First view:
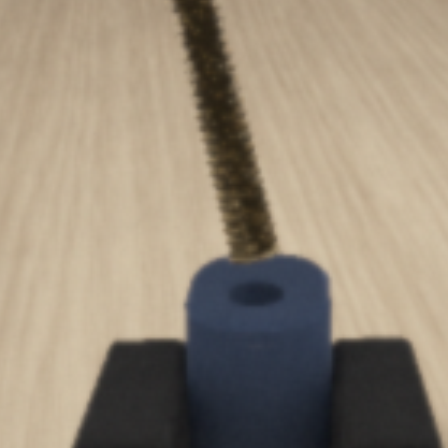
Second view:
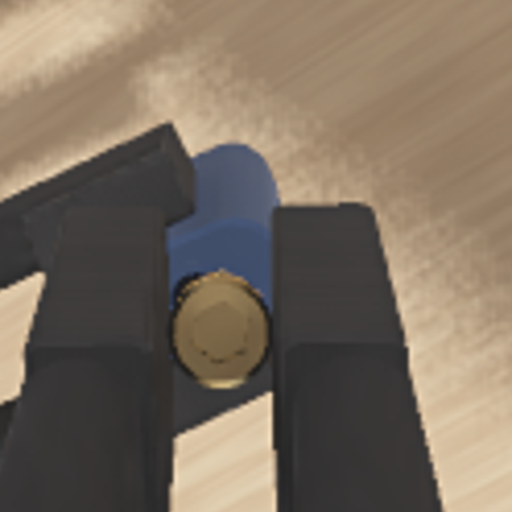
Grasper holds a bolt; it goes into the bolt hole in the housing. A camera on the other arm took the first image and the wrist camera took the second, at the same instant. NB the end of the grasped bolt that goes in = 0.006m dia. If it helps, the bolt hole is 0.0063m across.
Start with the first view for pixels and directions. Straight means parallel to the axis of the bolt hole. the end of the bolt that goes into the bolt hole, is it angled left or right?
right
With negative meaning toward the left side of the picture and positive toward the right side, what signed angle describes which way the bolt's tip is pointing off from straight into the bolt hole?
+12.1°
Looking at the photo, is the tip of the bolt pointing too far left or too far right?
It's pointing too far right.
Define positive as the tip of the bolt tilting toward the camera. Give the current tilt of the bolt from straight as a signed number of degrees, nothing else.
6.8
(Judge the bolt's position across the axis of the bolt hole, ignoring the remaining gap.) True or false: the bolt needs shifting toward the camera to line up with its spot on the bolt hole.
True
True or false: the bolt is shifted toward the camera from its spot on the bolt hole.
False
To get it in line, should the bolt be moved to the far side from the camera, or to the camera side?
To the camera side, 3 mm.
